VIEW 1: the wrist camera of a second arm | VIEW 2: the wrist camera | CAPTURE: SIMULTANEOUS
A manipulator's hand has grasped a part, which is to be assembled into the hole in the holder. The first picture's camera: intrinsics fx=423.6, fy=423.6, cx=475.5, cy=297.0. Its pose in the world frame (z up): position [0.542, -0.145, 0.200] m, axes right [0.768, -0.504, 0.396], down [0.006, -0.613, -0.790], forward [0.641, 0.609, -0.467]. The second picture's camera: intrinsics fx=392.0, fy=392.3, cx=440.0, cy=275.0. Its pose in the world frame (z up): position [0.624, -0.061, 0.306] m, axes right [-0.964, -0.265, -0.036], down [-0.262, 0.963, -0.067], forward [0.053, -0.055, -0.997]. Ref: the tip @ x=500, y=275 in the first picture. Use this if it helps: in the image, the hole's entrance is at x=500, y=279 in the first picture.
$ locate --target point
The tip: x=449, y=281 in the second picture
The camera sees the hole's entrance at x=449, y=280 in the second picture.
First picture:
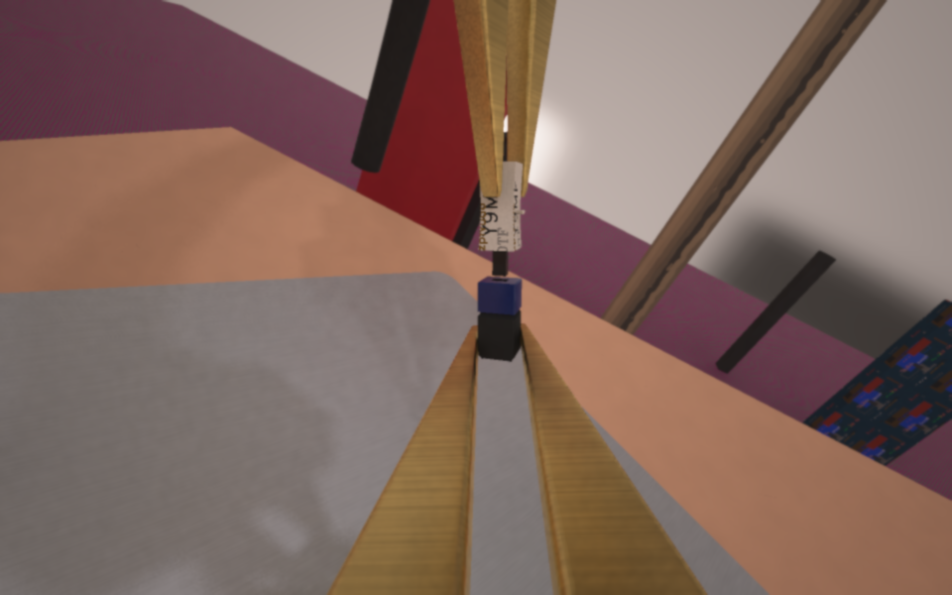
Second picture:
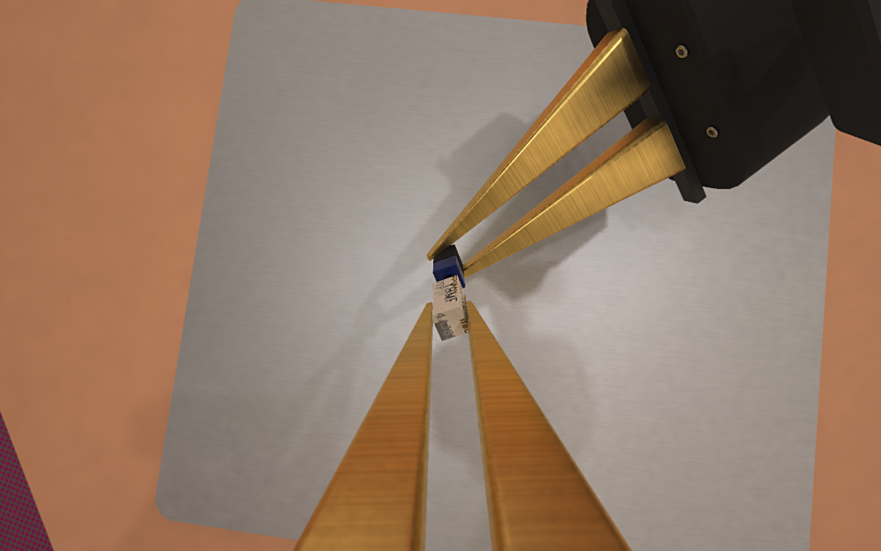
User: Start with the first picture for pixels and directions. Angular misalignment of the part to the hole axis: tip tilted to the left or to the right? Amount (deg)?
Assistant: 0.0°
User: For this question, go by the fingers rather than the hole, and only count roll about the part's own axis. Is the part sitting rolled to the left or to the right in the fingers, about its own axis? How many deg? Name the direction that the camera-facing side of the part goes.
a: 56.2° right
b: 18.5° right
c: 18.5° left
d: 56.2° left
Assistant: b
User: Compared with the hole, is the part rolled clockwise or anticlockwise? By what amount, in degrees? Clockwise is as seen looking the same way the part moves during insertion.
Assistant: 0.0°
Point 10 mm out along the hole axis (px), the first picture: x=500, y=246
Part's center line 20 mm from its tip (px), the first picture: x=500, y=206
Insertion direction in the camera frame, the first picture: [0.00, 0.97, 0.23]
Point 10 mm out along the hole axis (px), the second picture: x=449, y=291
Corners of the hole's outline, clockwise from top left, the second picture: x=443, y=276, x=451, y=273, x=455, y=283, x=447, y=286
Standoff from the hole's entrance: 1.4 mm
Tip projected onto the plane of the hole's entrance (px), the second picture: x=449, y=280
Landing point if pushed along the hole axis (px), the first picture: x=500, y=279
